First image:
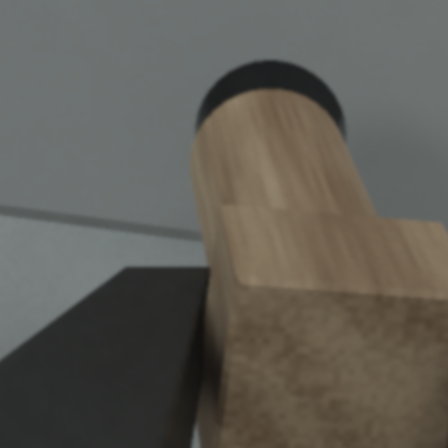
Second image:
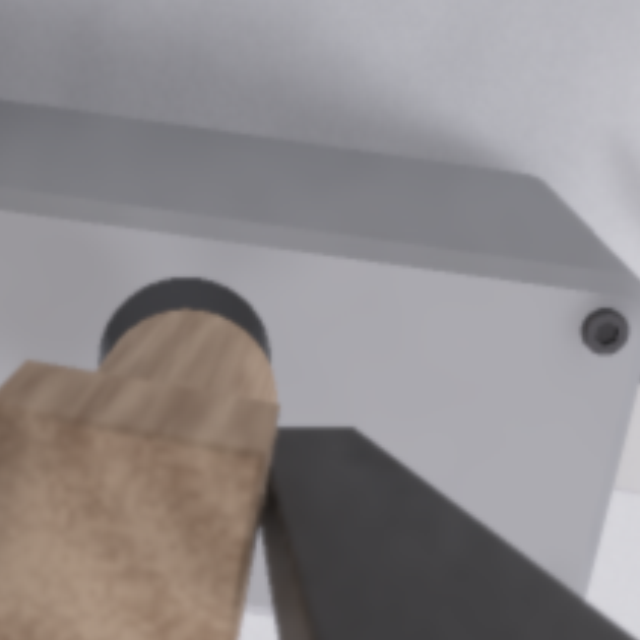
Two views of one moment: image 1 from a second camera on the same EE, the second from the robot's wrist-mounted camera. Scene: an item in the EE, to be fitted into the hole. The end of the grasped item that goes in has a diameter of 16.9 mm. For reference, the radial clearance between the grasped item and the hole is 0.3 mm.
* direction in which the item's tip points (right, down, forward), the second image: [0.14, -0.26, 0.96]
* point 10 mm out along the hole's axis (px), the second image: (187, 392)
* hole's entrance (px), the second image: (184, 361)
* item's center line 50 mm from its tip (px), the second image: (113, 543)
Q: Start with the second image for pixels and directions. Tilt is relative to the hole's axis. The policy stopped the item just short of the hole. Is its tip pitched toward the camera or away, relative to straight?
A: Its tip is pitched away from the camera.
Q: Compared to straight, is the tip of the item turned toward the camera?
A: No
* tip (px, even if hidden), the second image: (189, 393)
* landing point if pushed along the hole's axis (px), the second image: (186, 360)
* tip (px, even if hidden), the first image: (266, 157)
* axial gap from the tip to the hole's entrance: 10.5 mm
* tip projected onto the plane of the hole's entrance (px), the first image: (269, 135)
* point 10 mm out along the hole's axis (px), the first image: (267, 156)
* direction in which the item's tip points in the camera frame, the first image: [-0.14, -0.43, 0.89]
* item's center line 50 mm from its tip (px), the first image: (333, 369)
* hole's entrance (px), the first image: (270, 134)
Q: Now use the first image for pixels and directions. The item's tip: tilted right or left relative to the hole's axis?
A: left
